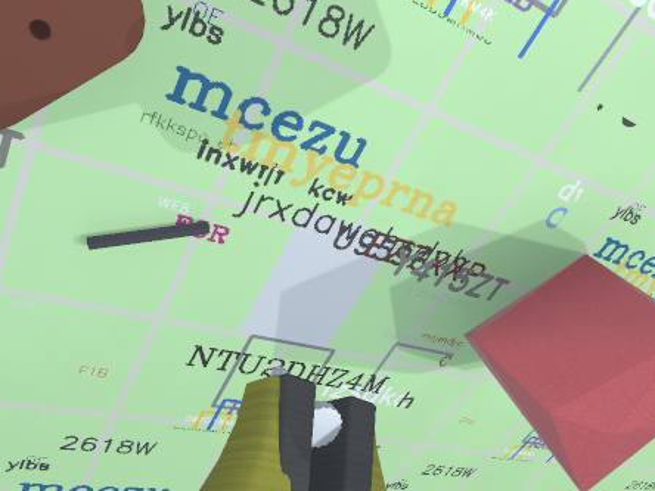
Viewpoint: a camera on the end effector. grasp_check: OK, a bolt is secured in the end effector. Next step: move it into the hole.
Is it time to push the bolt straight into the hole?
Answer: Not yet. Swing the bolt's rear end 9.0° left and 16.8° to the far side, pivoting on its leading end. Move the bolt 24.5 mm left and 21.1 mm to the near side. Then slide it straight in.
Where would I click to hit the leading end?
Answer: (278, 374)
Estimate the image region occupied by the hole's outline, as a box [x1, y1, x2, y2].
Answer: [29, 20, 50, 40]
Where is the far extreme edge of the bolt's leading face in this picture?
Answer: (280, 381)
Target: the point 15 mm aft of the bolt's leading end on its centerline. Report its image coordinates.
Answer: (313, 418)
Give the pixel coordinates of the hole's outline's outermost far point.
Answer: (43, 40)
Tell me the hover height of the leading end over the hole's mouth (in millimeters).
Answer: 82.4 mm
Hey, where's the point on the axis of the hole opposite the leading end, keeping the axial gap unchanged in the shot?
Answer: (90, 316)
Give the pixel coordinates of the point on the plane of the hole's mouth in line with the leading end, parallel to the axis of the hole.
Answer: (186, 111)
